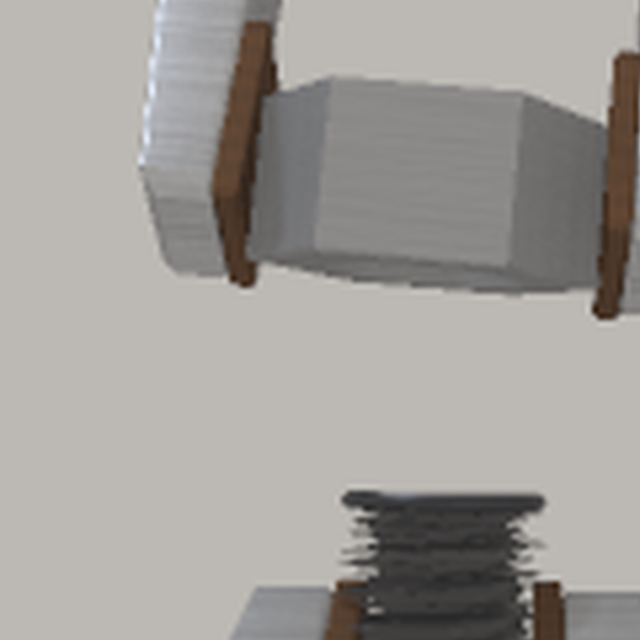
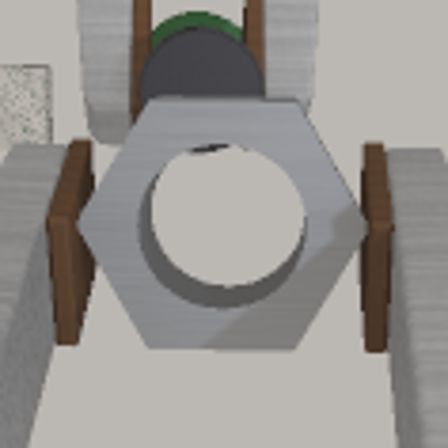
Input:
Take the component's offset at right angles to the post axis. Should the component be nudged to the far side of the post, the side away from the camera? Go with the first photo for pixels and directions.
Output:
No
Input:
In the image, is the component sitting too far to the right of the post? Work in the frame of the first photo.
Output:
No
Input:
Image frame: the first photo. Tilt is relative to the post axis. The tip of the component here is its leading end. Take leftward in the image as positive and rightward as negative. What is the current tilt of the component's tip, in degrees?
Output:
4°
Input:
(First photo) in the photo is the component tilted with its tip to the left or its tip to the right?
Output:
left
